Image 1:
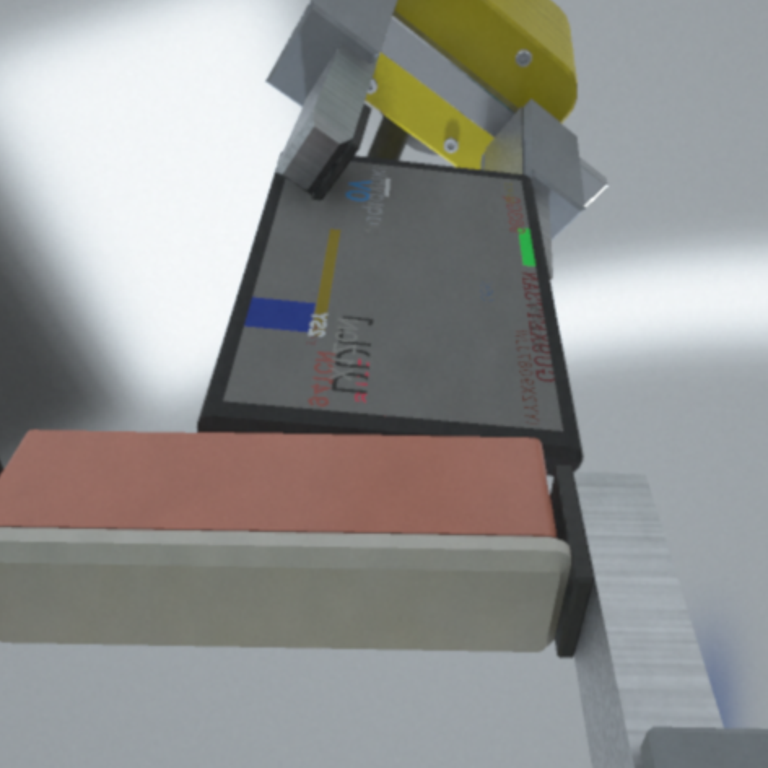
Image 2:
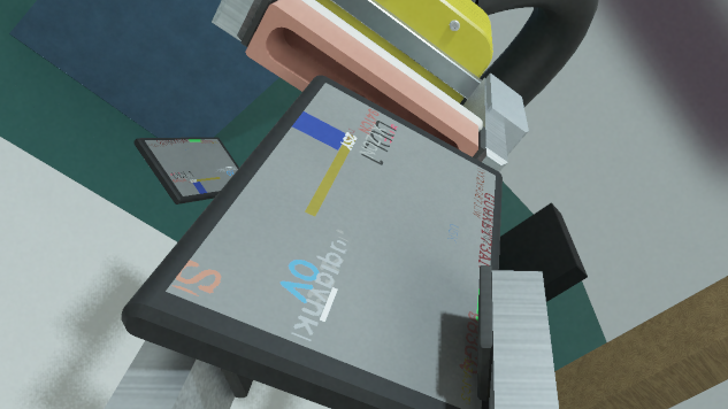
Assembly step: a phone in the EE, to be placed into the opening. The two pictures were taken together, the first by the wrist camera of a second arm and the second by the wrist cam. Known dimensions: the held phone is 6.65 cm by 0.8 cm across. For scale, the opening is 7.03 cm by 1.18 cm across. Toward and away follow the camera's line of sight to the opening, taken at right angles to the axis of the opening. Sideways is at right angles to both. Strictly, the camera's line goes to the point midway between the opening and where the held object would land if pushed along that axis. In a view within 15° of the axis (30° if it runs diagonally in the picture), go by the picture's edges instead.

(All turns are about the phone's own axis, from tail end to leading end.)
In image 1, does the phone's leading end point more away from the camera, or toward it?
toward
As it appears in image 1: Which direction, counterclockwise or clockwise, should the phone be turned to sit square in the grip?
clockwise
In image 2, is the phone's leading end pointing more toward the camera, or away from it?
away
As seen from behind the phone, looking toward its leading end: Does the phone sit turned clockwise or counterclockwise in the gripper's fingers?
clockwise
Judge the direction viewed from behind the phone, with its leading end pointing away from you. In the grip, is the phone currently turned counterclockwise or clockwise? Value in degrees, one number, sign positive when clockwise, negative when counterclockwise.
29
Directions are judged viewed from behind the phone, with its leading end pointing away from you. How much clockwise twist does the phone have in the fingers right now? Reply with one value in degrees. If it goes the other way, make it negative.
29
